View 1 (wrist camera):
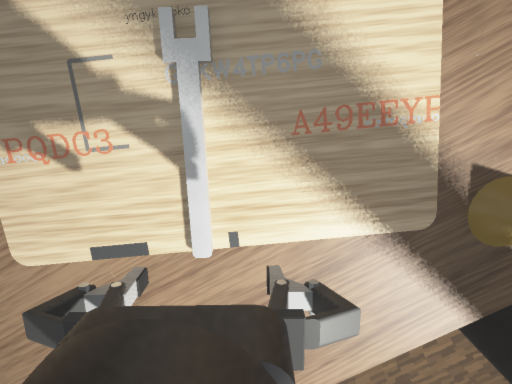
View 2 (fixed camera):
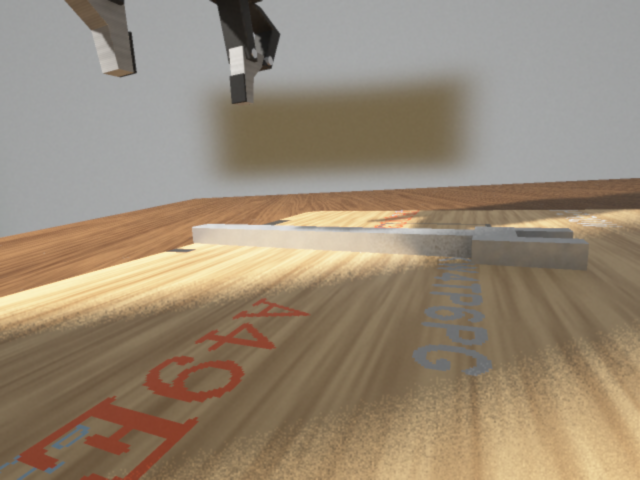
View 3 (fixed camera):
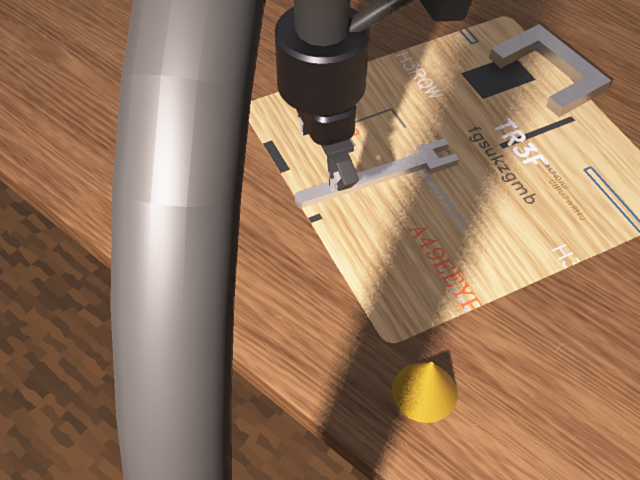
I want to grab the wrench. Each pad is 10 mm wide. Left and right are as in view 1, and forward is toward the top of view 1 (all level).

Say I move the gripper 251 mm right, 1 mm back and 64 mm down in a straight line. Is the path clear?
No
